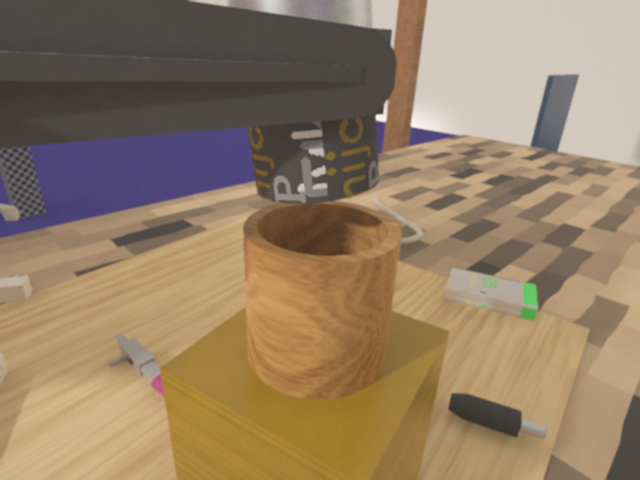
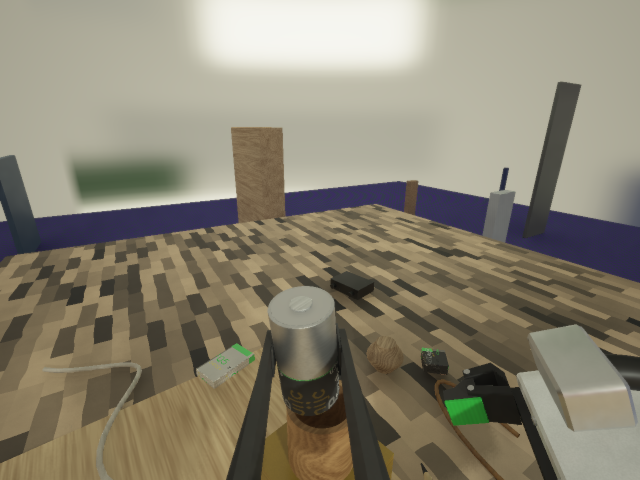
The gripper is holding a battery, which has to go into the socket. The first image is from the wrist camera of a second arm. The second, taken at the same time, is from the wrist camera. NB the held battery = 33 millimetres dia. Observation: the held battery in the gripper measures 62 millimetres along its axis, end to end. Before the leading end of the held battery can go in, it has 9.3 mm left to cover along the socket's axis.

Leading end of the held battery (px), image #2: (310, 389)

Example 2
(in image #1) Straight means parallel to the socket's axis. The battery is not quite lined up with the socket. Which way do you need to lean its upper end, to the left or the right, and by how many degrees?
To the right, 8.0°
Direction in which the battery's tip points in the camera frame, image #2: [0.07, 0.89, 0.45]
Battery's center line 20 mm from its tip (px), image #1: (310, 108)

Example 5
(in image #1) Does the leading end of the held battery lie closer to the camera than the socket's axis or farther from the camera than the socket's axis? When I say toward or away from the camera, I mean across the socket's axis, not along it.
Farther
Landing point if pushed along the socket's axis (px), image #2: (310, 402)
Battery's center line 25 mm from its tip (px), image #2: (307, 358)
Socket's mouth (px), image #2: (321, 402)

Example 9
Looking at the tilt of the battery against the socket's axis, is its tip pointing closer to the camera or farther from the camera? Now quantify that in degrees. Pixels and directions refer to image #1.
2.1 degrees closer

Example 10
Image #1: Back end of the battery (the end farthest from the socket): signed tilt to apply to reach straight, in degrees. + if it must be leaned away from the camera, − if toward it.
-2.1°
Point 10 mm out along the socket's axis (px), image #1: (324, 190)
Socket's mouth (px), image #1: (322, 226)
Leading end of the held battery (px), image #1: (318, 185)
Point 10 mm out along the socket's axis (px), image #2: (322, 388)
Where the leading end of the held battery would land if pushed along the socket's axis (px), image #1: (316, 217)

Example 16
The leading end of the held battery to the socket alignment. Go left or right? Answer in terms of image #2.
Right
